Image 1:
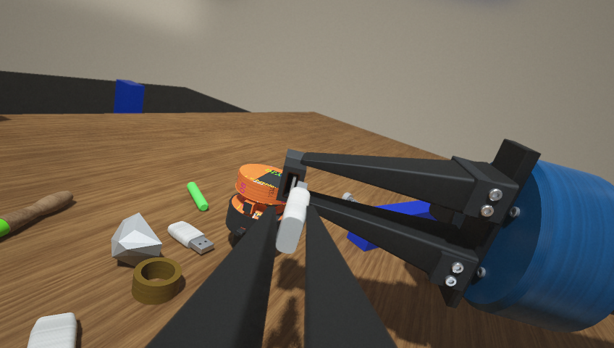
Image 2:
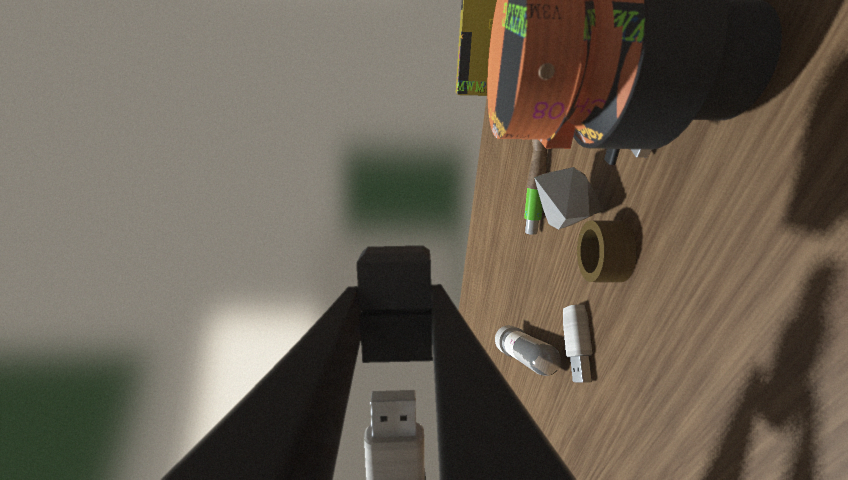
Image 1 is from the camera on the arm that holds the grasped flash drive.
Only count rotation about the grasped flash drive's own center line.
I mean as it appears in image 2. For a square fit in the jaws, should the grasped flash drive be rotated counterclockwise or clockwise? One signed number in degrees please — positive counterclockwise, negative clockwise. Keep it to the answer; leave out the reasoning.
-18
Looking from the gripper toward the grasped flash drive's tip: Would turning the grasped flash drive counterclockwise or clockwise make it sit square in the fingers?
counterclockwise
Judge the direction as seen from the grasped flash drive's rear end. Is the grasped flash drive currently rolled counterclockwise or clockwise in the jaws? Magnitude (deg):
clockwise, 18 degrees
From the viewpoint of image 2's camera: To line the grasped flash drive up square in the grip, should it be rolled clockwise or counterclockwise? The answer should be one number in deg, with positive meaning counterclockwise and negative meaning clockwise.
-18
